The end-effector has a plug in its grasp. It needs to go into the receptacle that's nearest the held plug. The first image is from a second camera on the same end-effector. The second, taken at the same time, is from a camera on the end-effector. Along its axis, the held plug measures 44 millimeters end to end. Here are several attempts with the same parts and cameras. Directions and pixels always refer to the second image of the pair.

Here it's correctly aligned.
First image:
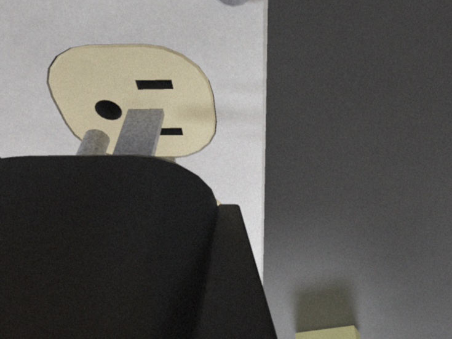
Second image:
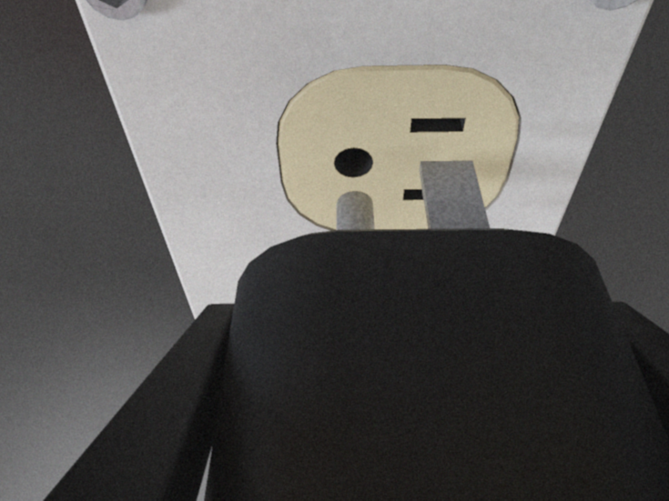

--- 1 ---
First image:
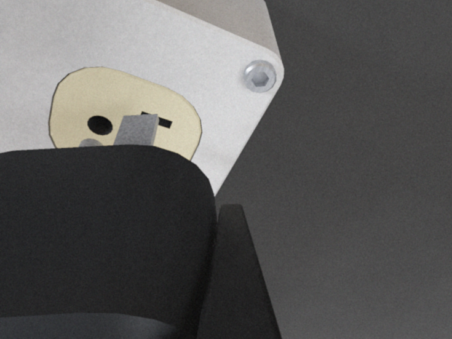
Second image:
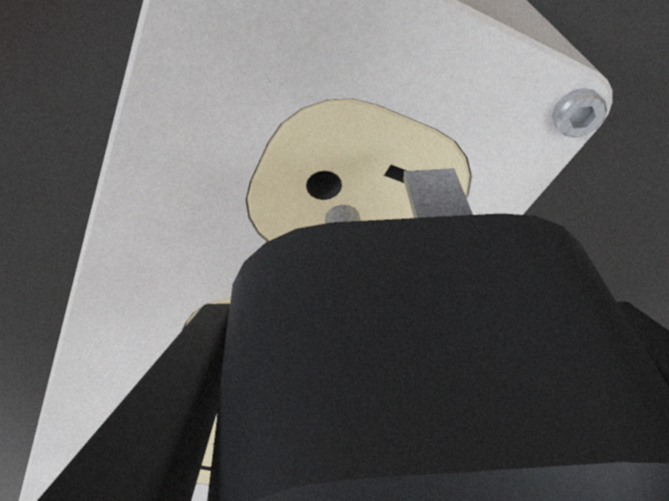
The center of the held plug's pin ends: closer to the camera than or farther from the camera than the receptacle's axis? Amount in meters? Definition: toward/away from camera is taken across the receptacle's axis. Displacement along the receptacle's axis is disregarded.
0.0048 m closer
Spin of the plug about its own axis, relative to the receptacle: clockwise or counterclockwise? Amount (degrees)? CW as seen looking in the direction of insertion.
27° counterclockwise
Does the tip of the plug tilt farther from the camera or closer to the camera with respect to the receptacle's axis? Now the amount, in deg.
0°
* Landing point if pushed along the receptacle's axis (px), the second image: (376, 168)
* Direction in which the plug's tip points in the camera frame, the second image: [-0.05, -0.64, 0.77]

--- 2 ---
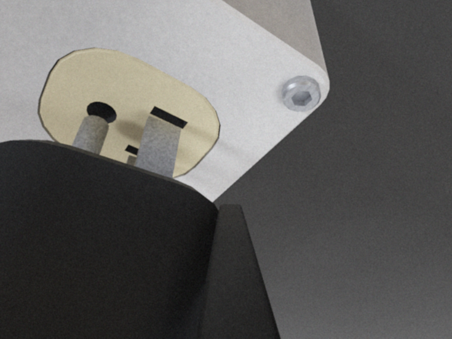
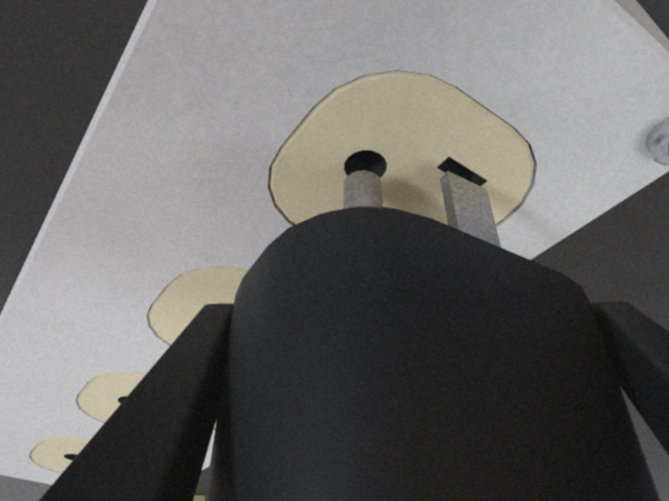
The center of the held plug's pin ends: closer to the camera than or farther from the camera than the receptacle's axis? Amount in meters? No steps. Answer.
0.0001 m closer
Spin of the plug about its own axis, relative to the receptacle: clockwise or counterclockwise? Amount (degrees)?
6° counterclockwise
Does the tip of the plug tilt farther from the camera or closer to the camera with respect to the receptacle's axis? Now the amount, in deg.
2° closer
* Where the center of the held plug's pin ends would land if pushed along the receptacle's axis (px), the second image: (399, 186)
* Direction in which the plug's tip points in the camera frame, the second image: [0.01, -0.76, 0.65]

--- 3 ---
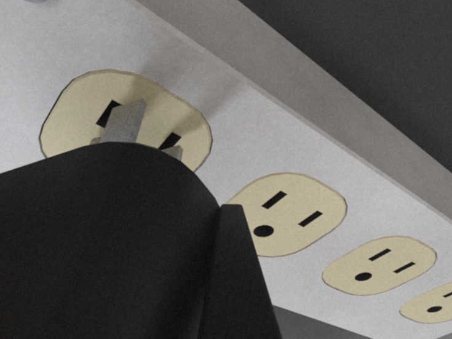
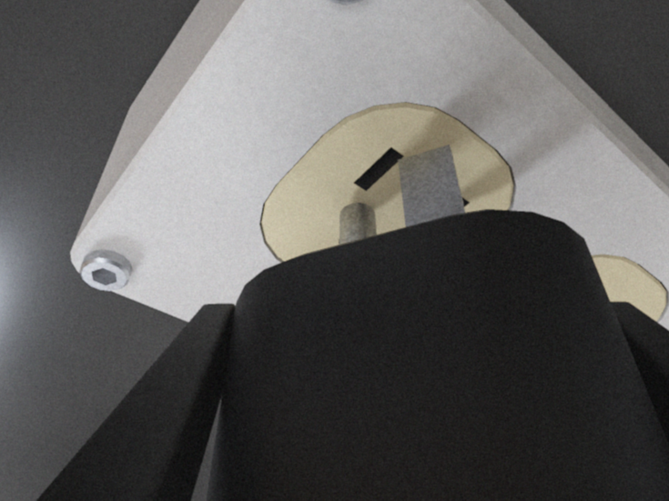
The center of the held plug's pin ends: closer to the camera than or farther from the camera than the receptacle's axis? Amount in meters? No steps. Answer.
0.0035 m closer
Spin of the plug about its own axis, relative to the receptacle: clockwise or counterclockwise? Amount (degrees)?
28° clockwise
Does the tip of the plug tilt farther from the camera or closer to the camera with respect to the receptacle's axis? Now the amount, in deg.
4° closer
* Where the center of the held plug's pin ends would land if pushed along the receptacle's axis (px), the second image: (397, 193)
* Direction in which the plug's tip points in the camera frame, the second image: [0.01, -0.74, 0.68]
